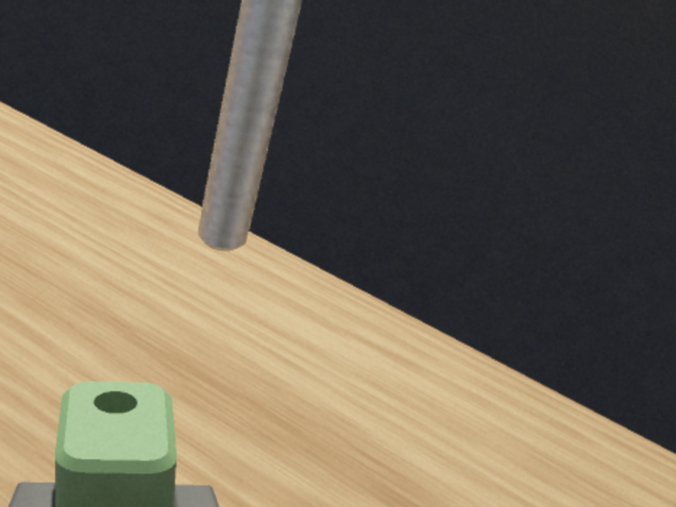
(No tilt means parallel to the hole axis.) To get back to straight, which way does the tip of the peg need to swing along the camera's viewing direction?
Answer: Toward the camera

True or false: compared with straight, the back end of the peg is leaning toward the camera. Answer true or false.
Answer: true

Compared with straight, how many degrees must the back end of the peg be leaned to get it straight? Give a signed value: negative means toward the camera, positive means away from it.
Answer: +6°

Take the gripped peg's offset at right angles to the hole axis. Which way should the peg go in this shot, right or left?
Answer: It should go left.

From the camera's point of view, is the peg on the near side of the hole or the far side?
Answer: The near side.

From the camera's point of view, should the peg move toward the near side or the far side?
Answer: Toward the far side.

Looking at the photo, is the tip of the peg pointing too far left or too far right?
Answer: It's pointing too far left.
